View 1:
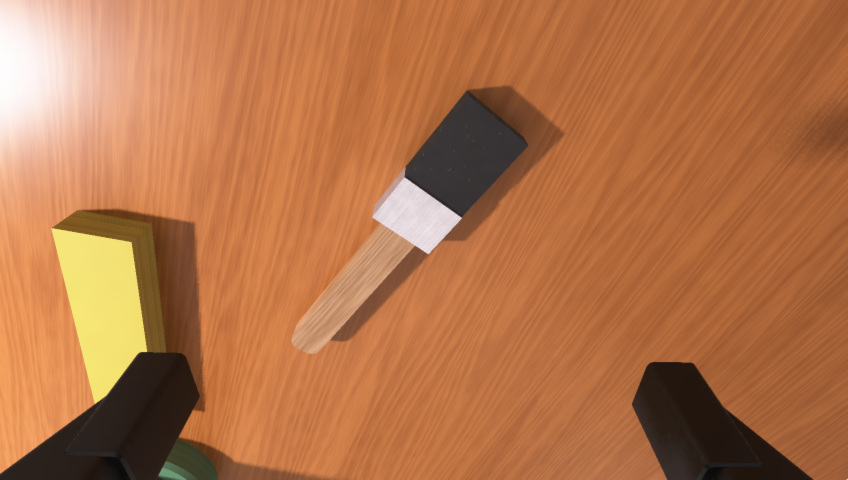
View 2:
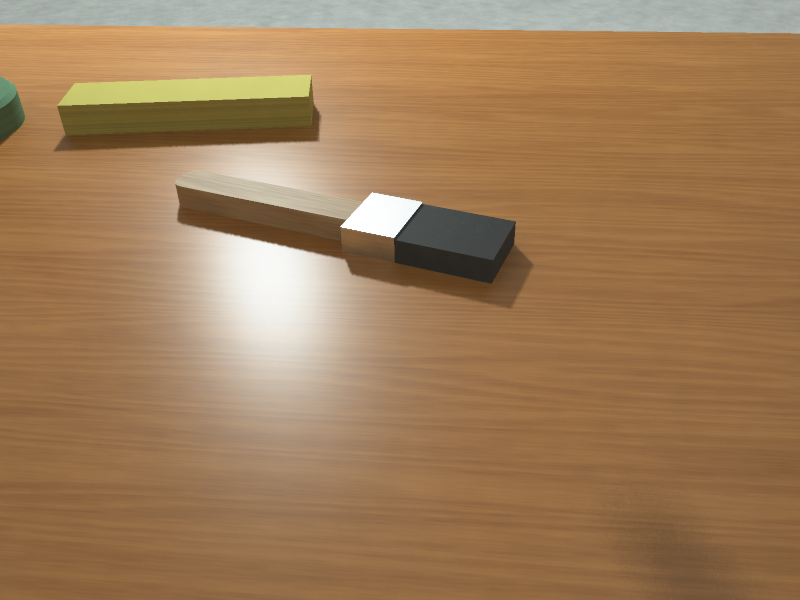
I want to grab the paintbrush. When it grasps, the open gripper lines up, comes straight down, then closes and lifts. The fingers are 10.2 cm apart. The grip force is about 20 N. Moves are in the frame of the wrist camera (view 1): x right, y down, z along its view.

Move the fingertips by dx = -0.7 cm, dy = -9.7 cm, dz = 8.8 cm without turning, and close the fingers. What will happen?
A finger catches its edge, and pushes it aside.

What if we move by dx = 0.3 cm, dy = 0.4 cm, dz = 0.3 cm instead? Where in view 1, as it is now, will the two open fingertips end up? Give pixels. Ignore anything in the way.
[212, 387] and [642, 395]

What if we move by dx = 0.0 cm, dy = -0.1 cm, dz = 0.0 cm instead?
[194, 370] and [638, 379]

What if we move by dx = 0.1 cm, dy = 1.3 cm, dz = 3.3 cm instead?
[252, 384] and [589, 391]

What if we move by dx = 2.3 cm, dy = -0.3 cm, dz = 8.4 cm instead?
[352, 307] and [596, 312]

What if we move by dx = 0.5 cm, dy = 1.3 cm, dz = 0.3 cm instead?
[222, 425] and [654, 433]

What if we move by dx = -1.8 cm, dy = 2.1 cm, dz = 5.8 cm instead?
[228, 384] and [511, 390]

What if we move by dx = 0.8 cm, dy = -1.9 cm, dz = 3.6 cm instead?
[281, 277] and [609, 284]
